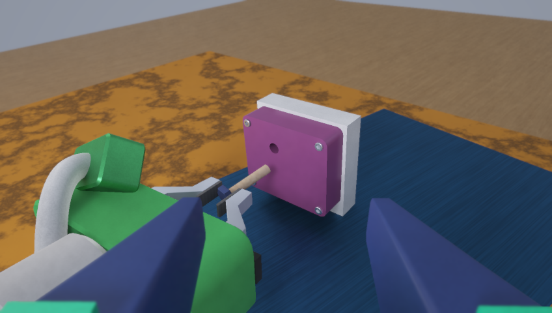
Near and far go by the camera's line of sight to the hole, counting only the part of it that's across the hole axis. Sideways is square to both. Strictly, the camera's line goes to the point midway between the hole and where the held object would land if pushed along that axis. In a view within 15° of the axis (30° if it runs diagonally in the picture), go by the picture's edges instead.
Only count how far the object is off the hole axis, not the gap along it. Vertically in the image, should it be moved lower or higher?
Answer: Higher
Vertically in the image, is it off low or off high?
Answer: Low
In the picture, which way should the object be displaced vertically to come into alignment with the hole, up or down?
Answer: Up
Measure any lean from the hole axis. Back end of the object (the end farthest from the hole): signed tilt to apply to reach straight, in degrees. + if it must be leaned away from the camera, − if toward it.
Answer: -15.3°
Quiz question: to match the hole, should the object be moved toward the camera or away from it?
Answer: Toward it
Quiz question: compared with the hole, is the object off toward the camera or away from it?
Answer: Away from it
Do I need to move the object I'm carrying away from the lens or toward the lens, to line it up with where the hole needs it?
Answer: I need to move it toward the lens.
